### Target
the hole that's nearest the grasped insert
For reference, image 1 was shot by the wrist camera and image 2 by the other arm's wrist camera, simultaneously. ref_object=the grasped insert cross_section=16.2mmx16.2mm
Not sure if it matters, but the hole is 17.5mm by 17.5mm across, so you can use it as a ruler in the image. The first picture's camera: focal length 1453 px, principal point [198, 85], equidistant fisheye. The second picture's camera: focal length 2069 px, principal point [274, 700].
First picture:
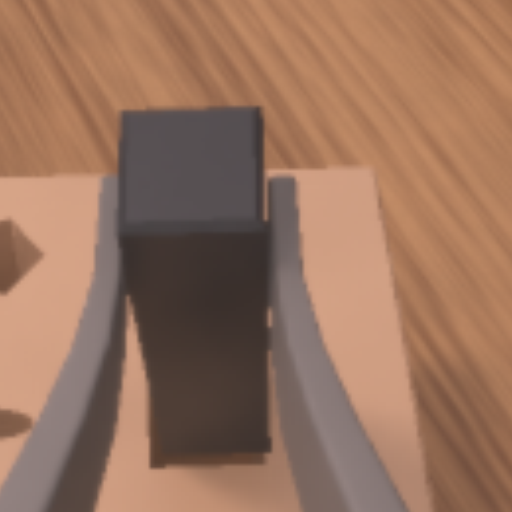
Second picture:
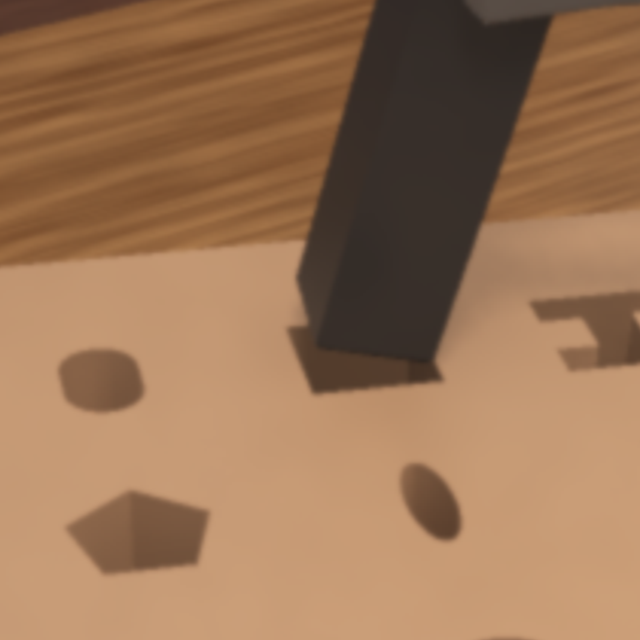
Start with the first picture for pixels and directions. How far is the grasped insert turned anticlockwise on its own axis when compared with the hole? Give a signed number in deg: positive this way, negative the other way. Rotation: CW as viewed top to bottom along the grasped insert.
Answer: -2.5
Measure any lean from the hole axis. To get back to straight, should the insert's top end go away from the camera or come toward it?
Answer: Away
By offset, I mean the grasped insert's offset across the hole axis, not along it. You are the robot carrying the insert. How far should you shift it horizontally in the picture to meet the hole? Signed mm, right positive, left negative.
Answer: -1.7 mm
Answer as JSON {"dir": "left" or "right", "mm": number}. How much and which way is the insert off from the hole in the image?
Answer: {"dir": "right", "mm": 1.7}
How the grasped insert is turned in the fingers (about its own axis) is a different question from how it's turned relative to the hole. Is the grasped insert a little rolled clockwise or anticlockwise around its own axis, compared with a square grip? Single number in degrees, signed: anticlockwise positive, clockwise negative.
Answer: +0.3
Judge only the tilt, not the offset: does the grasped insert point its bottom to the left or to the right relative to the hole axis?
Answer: Right
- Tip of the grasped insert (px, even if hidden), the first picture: [216, 407]
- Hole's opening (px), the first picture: [204, 419]
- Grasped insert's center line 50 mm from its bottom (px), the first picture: [200, 254]
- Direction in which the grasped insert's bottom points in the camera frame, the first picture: [0.05, 0.57, 0.82]
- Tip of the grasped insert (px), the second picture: [361, 325]
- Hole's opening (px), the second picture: [363, 353]
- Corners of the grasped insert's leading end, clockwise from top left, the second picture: [301, 290], [402, 304], [422, 362], [319, 348]
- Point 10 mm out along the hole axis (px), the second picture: [366, 285]
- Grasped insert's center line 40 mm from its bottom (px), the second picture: [452, 39]
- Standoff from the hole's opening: 3.2 mm
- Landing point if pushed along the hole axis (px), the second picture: [360, 347]
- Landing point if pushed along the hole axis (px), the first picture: [216, 418]
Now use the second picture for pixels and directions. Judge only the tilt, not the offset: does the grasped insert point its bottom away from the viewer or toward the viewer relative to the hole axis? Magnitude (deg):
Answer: Away, 0.3°
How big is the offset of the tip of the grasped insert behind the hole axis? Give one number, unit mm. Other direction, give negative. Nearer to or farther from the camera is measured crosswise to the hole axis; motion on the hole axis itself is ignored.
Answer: +1.7
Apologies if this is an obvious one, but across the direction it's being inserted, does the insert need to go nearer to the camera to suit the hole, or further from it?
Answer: nearer
